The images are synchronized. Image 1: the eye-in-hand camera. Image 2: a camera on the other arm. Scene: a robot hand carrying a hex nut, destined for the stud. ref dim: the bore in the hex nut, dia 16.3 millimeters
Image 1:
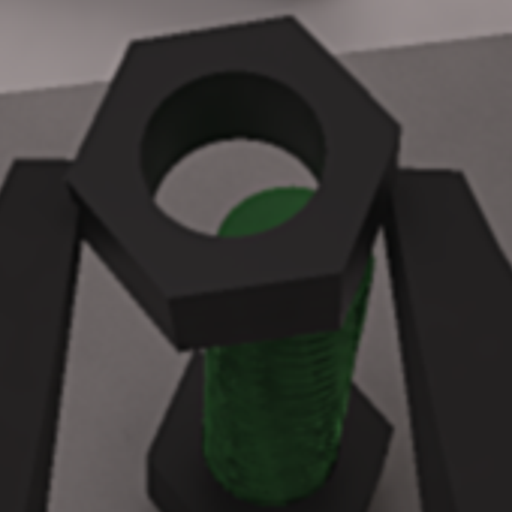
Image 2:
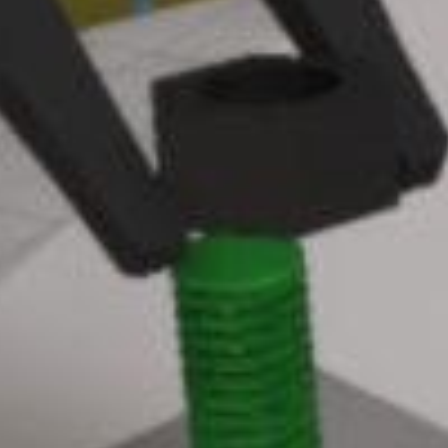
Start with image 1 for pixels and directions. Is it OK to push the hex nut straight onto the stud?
No. Swing the hex nut's tail end 4 deg to the right and 5 deg away from the viewer, pivoting on its leading end. Move the hex nut 5.5 mm to the right. Then push it straight on.
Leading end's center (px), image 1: [238, 217]
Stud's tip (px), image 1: [293, 252]
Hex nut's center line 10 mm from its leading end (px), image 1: [233, 170]
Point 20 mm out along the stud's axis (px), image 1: [307, 140]
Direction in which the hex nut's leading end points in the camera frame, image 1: [0.16, 0.42, 0.89]
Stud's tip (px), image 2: [237, 254]
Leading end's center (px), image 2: [277, 200]
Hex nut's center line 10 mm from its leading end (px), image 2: [271, 115]
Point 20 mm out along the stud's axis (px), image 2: [220, 91]
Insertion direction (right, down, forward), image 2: [0.10, 0.93, 0.36]
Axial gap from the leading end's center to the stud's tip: 5.3 mm
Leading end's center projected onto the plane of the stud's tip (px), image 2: [281, 242]
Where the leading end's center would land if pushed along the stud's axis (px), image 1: [236, 244]
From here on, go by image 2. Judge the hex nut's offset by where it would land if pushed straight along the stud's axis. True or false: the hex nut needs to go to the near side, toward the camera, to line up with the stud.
True
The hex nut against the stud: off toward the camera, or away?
away
